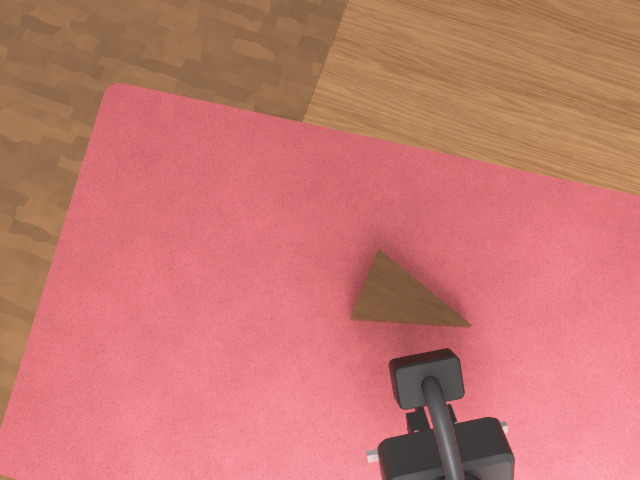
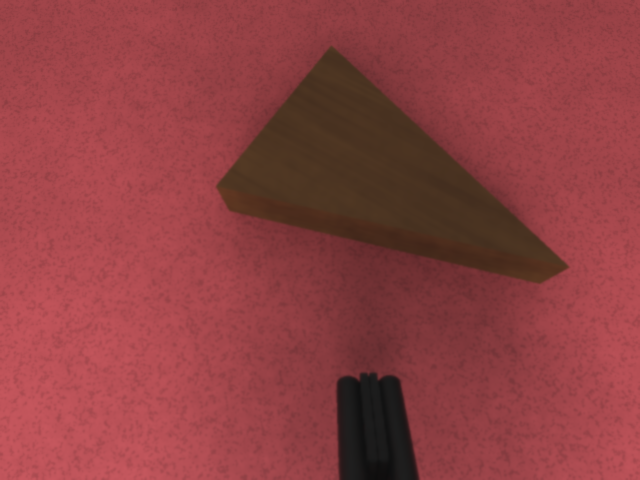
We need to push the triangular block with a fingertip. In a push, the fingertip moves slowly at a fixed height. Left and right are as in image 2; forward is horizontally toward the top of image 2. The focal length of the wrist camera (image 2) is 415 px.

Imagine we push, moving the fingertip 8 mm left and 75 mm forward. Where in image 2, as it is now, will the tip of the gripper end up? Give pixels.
[335, 166]

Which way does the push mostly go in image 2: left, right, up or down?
up

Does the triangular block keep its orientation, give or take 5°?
No

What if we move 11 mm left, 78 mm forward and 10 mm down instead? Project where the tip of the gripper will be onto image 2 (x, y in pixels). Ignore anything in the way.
[327, 173]
